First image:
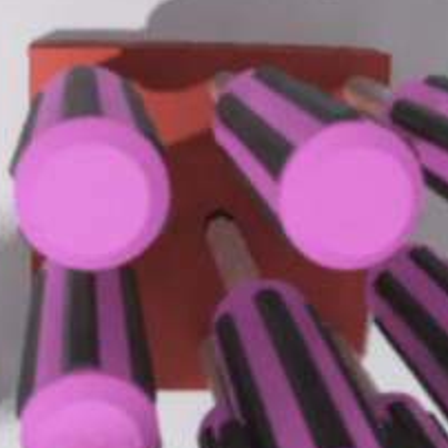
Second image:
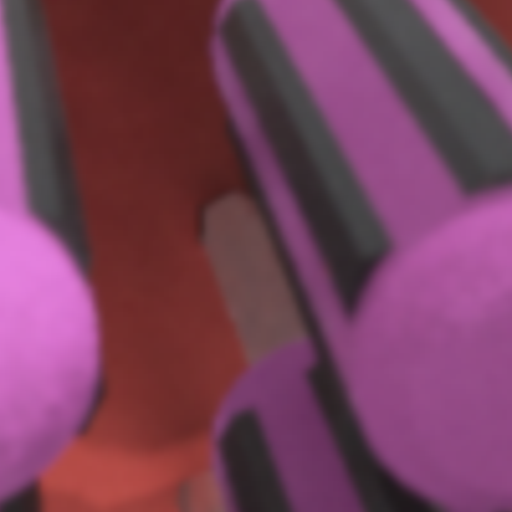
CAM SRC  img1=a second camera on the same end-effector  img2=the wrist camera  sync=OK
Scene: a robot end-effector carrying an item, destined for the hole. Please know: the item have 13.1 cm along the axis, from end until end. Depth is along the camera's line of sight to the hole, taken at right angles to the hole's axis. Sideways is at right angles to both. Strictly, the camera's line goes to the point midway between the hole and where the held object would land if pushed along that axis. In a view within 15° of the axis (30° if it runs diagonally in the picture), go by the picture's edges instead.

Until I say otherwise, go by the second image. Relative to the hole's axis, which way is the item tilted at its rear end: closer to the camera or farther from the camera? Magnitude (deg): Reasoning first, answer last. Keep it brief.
If it were straight, the item would be seen about 24° from end-on
It's seen about 21° from end-on
Its rear end leans 24 - 21 = 3° closer to the camera, so its tip points farther from the camera
=> 3° closer

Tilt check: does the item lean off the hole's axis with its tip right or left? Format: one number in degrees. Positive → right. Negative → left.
-1

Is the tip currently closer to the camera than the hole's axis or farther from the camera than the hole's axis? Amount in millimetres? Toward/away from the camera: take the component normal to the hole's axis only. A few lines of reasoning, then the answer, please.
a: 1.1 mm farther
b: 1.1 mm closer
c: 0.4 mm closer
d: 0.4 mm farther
The second image: tip at [233, 223], hole at [229, 223]
The first image: tip at [220, 230], hole at [219, 223]
Let g be the gap along the axis, d the offset away from the second image's camera, and s the offset to the right in the second image
s ≈ 0.4 mm
In the second image it looks 0.2 mm out along the axis: 0.4 g + 0.92 d = 0.2
In the first image it looks 1.9 mm out along the axis: 0.32 g - 0.94 d - 0.12 s = 1.9
Solving: g = 3.0 mm, d = -1.1 mm
=> b

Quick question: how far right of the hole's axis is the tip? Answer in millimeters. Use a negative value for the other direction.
0.4
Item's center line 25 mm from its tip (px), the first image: [235, 263]
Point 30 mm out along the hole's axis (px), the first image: [237, 257]
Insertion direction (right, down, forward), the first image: [0.01, -0.32, 0.95]
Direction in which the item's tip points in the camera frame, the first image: [0.01, -0.37, 0.93]
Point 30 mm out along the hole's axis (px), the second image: [267, 327]
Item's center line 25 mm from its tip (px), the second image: [266, 299]
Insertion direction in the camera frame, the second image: [0.01, -0.41, 0.91]
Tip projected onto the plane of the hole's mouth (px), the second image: [230, 214]
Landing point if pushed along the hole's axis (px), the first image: [219, 227]
